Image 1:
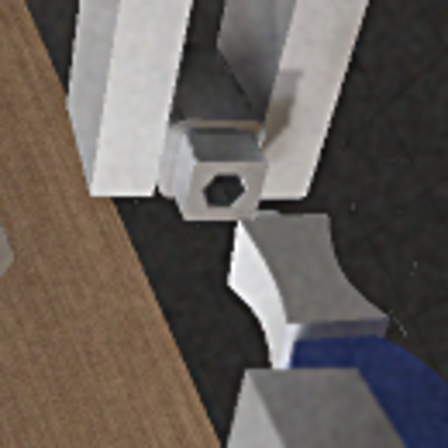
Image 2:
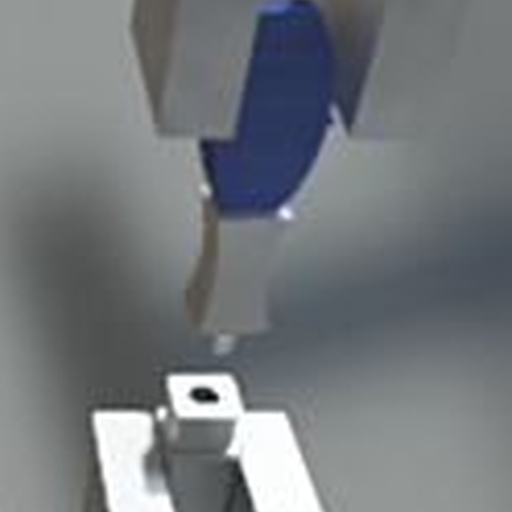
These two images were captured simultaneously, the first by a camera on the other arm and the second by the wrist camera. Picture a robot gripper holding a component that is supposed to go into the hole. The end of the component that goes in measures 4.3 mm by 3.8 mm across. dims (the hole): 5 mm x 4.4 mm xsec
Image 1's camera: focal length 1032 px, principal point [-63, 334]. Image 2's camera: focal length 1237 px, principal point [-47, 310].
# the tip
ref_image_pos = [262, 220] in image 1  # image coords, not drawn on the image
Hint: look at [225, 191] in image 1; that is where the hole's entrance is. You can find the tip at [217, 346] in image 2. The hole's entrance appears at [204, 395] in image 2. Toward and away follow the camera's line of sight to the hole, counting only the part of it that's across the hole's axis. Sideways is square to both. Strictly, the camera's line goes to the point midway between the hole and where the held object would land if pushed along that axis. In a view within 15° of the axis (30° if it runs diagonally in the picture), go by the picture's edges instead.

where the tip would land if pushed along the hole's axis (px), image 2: [205, 411]
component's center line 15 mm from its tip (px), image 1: [305, 307]
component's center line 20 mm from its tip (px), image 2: [242, 216]

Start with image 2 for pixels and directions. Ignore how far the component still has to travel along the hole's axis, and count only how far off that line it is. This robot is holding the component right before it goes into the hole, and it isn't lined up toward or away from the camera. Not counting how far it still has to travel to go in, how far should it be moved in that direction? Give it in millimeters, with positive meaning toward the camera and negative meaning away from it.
-3.4 mm

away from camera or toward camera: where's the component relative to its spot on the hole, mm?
toward camera, 3.4 mm
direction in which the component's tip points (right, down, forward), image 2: [-0.02, 0.81, 0.59]
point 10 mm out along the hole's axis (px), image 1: [247, 239]

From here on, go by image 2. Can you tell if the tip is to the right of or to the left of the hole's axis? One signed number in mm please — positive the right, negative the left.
+0.5

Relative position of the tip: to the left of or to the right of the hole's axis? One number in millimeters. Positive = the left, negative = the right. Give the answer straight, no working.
-0.5
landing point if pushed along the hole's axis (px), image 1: [235, 166]
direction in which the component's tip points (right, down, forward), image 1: [-0.03, -0.64, 0.77]
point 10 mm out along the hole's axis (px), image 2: [215, 338]
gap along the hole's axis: 11.3 mm
